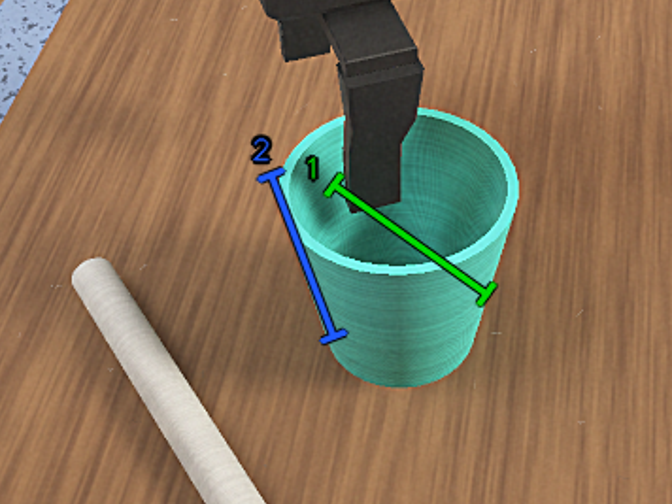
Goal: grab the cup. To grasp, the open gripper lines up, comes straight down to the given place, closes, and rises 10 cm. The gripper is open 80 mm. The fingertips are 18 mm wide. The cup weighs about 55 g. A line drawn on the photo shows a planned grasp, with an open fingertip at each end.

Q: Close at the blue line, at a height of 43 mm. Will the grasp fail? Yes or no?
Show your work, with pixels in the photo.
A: Open fingertips: (271, 175) and (333, 336)
Way in: a finger hits the cup at (353, 268).
Answer: Yes
